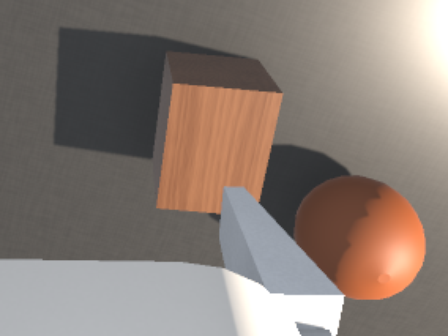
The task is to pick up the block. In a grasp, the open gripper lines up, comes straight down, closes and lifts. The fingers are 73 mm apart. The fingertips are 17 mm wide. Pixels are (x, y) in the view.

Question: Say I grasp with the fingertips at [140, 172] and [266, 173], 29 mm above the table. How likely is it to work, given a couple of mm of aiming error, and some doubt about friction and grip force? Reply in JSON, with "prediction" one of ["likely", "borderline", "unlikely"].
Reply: {"prediction": "likely"}
